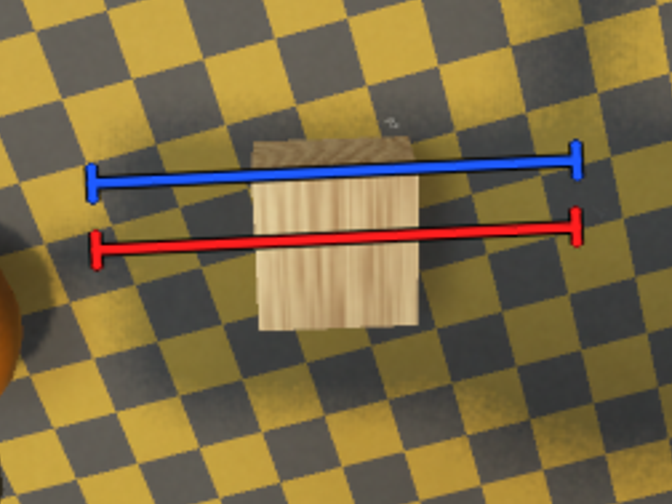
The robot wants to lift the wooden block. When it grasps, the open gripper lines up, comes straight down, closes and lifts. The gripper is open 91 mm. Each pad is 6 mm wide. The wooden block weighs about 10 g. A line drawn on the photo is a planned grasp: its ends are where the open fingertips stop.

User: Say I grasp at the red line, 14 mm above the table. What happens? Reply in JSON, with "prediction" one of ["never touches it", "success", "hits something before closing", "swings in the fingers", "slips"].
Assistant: {"prediction": "success"}
